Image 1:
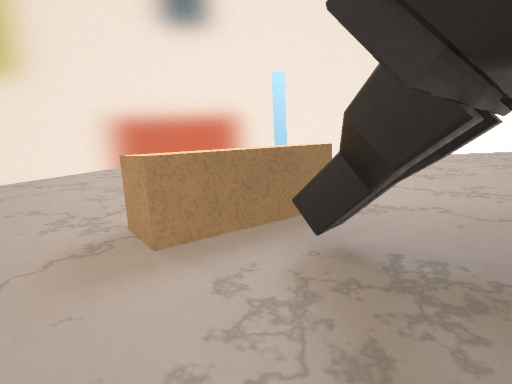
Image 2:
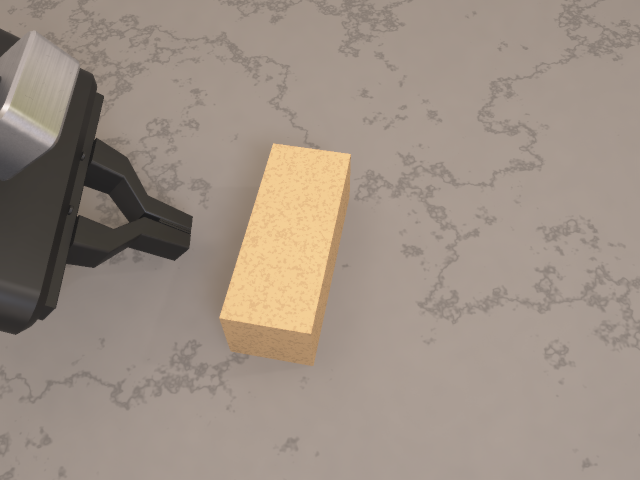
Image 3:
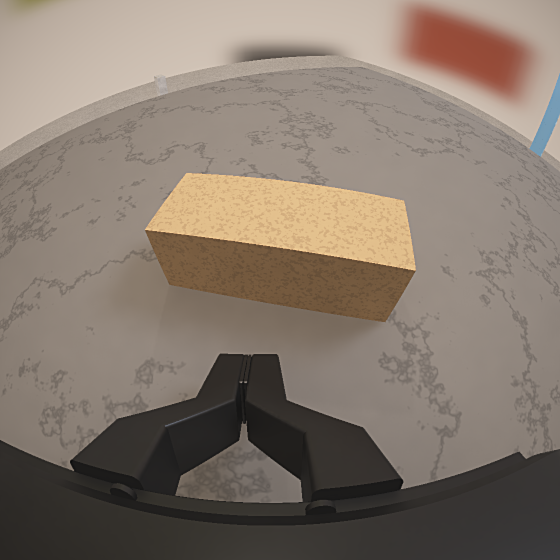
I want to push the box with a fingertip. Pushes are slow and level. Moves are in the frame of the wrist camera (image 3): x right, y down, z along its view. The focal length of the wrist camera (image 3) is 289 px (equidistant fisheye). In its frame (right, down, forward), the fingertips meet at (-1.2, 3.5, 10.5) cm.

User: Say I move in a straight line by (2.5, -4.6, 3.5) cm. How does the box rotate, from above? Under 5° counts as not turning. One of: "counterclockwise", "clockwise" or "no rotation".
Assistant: counterclockwise

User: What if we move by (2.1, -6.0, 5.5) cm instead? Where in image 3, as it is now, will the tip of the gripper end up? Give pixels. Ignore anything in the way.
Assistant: (297, 235)

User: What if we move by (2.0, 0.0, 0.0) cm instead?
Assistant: (301, 374)

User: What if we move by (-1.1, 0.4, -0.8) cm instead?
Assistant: (216, 391)
